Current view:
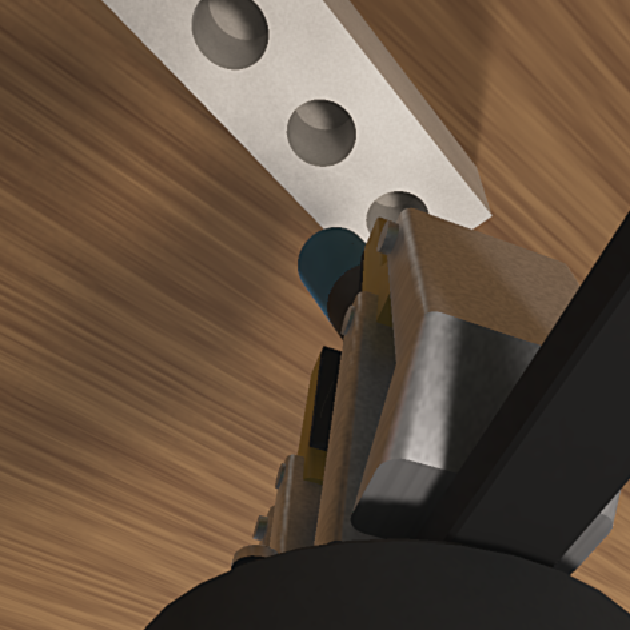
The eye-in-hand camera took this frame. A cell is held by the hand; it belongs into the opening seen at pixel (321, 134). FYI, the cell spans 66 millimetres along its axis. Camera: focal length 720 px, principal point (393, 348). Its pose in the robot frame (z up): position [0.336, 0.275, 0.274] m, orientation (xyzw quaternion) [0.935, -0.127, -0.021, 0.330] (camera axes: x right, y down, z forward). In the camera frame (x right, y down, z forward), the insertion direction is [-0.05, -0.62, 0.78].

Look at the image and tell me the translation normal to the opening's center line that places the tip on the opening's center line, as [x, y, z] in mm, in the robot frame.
[1.0, 16.4, 0.0]
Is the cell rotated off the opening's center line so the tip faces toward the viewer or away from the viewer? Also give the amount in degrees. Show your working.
Tip at (332, 261)
10 mm back along its center line: (345, 276)
If it were straight, that would be at (331, 284)
The difference has a component of 6.8 px toward the viewer
At about 3.55 px/mm, that's 6.8 / 3.55 = 1.9 mm
Its rear end leans asin(1.9 / 10) = 11° that way, so its tip points away from the viewer
So: 11 deg away
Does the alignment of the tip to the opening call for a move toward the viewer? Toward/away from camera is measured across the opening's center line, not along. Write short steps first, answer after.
Tip at (332, 261), opening at (321, 134)
Gap along the axis ≈ 41.6 mm
Pushed straight in, it lands at (335, 186)
Its miss has a component of 51.5 px away from the viewer
Scale that way ≈ 3.29 px/mm
Offset = 51.5 / 3.29 = 15.7 mm
So: yes
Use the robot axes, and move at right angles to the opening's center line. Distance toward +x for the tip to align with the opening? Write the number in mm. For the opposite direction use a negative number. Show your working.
Move to the right ≈ -4.9 mm, along [0.93, -0.36, 0.00]
Move away from the viewer ≈ -15.7 mm, along [-0.36, -0.93, 0.00]
x: -4.9 × 0.93 + -15.7 × -0.36 = 1.1 mm
So: 1.1
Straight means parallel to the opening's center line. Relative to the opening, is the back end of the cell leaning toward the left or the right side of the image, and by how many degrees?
Toward the right side, 18 degrees
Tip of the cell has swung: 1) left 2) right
1
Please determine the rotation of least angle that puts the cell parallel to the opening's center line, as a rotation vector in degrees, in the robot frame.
[4, -21, 0]
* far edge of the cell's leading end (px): (332, 295)
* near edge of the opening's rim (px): (323, 99)
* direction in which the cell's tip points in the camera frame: [-0.36, -0.45, 0.82]
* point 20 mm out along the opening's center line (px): (319, 164)
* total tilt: 21 deg
